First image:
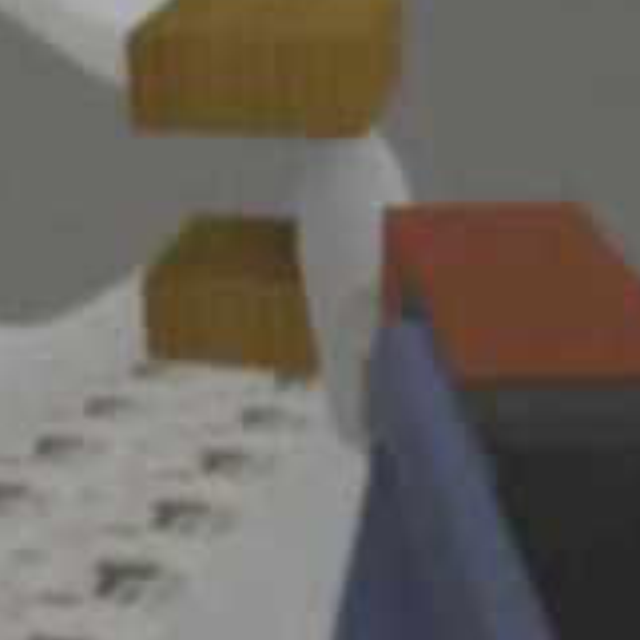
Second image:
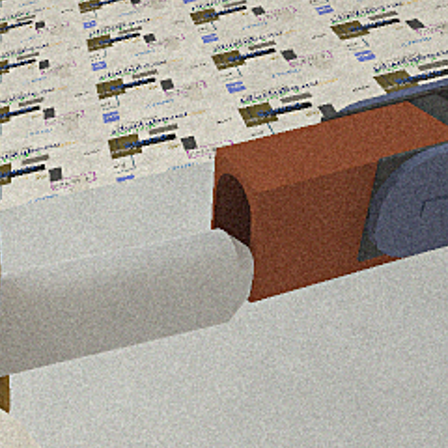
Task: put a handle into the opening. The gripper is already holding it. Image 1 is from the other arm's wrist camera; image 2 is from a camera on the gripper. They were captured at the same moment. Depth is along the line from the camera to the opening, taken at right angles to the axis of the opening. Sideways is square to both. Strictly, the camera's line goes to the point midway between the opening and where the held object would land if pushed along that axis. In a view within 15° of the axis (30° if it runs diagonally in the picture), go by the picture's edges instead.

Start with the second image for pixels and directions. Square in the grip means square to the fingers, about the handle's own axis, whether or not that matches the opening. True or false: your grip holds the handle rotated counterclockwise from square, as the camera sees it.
True

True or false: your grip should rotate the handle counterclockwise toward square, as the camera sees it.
False

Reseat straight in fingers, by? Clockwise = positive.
+2°

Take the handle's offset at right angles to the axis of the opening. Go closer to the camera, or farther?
Farther.

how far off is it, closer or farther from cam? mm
closer, 0.9 mm

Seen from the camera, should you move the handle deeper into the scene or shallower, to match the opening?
Deeper

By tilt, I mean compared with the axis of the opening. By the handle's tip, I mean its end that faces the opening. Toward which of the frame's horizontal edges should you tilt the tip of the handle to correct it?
Toward the top edge

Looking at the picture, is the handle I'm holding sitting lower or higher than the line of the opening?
lower

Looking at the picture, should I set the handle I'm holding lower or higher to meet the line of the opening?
higher

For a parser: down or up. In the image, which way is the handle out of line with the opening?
down

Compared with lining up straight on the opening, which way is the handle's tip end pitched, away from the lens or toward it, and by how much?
Away from the lens, 2°
